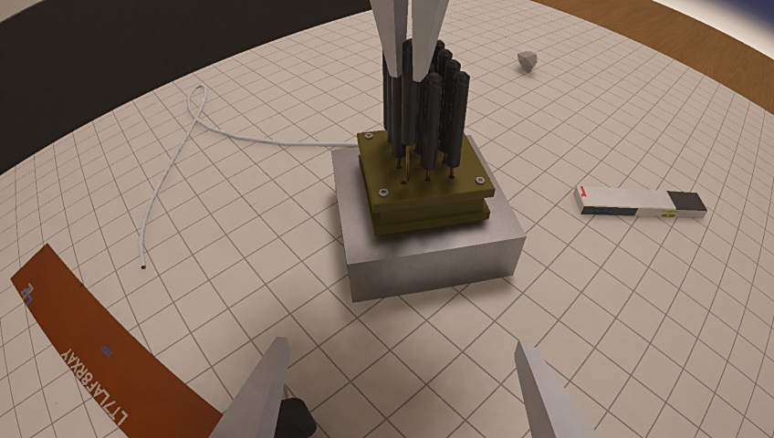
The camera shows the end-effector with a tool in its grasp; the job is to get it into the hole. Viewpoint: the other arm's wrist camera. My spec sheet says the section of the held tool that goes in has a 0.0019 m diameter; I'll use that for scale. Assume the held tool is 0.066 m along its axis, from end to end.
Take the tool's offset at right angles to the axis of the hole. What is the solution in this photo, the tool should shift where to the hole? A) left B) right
A
